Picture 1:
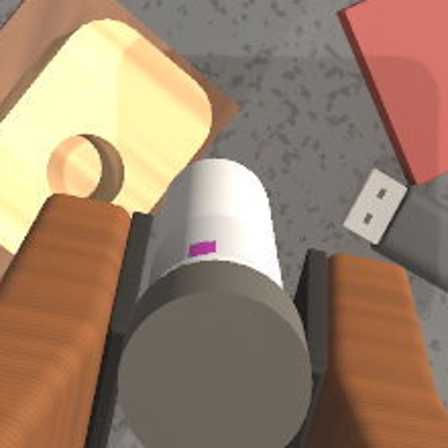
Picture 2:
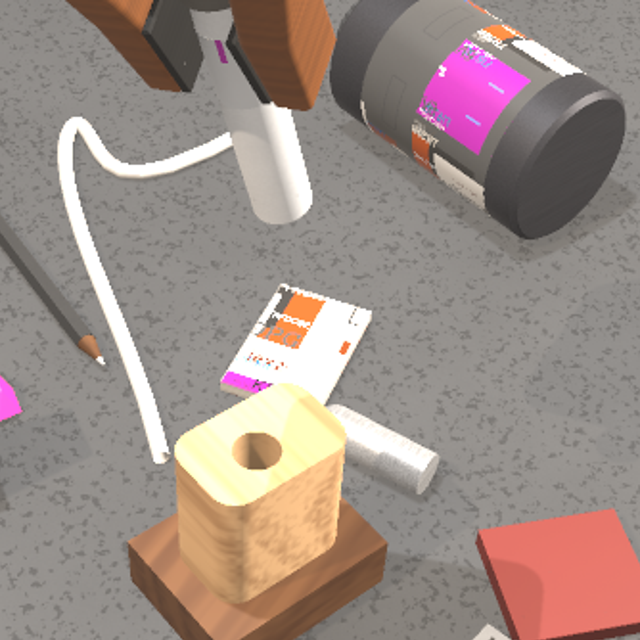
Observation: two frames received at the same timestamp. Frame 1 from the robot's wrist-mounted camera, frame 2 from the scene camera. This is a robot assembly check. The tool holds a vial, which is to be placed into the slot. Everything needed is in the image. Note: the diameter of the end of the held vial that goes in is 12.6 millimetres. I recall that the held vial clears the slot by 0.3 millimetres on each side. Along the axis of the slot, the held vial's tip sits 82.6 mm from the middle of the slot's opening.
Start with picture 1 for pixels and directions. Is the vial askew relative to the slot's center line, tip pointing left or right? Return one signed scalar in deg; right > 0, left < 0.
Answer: 12
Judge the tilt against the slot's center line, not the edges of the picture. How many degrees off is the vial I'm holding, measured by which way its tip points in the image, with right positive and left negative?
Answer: 12°
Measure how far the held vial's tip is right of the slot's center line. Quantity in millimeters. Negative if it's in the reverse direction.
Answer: 5
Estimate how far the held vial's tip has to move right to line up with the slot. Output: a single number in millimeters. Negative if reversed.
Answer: -5
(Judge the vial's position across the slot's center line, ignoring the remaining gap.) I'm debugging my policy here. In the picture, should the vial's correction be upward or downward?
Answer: Upward
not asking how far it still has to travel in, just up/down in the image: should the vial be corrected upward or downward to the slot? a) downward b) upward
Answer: b
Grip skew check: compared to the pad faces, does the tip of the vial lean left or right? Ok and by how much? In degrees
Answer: 0 degrees
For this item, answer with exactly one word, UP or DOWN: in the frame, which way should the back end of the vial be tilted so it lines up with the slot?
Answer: UP
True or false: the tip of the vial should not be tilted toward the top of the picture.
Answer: True
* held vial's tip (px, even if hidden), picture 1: (215, 209)
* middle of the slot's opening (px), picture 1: (85, 172)
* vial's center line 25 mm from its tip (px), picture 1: (215, 260)
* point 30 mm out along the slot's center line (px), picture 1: (111, 178)
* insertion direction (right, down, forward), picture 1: [-0.28, -0.13, 0.95]
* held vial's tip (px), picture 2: (283, 205)
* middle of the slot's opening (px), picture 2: (256, 450)
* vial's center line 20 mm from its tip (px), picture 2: (262, 133)
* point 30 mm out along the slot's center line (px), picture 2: (258, 370)
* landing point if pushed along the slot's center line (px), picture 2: (273, 459)
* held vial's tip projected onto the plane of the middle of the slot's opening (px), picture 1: (114, 183)
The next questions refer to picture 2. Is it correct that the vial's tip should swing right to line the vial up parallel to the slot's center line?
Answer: no
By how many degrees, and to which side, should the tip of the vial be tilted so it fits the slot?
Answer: 13° to the left
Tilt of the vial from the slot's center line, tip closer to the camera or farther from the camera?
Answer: farther
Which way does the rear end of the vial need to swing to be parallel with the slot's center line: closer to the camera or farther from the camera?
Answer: farther
